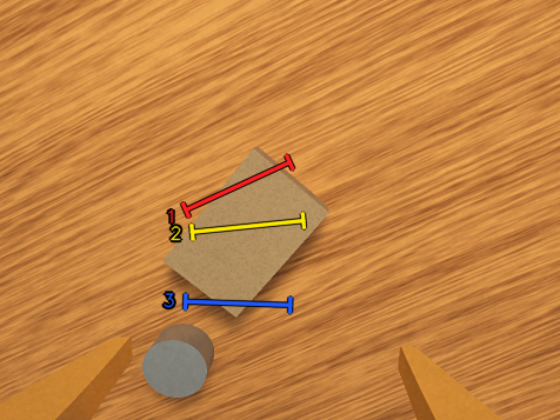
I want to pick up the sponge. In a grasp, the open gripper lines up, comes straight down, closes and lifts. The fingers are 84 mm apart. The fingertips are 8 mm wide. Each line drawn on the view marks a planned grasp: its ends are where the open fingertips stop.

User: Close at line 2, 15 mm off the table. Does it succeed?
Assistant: No.
